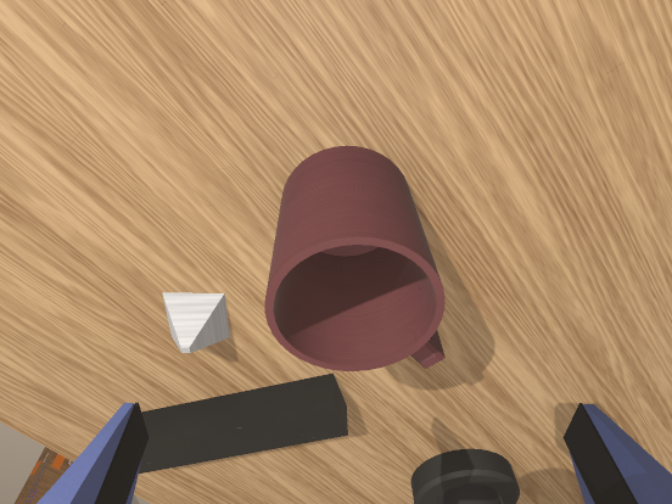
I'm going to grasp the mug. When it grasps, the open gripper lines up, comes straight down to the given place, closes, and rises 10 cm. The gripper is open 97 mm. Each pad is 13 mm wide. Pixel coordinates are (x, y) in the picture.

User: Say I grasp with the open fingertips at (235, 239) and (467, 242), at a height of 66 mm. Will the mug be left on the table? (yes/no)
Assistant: no
